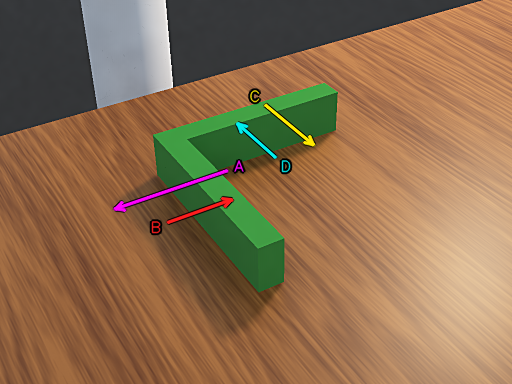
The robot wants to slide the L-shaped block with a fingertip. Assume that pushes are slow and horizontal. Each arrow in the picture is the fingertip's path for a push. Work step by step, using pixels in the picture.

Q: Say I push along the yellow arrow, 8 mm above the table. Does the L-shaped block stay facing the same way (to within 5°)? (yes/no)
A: Center of mass: (236, 165)
Path: (265, 105) to (313, 144)
Looking along the push, its line passes 67 mm left of the center of mass.
Pushing on the left turns it clockwise.
Answer: no
